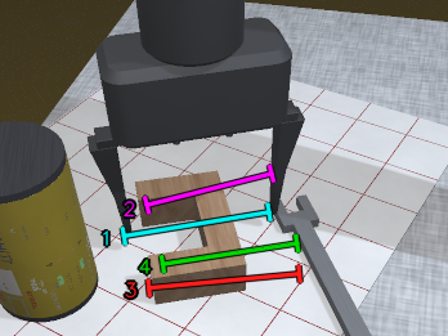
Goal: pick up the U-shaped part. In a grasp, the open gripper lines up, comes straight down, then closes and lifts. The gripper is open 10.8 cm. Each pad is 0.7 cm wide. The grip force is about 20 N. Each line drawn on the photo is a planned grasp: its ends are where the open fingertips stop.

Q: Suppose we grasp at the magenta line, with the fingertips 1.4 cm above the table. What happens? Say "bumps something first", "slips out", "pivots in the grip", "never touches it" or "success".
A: bumps something first
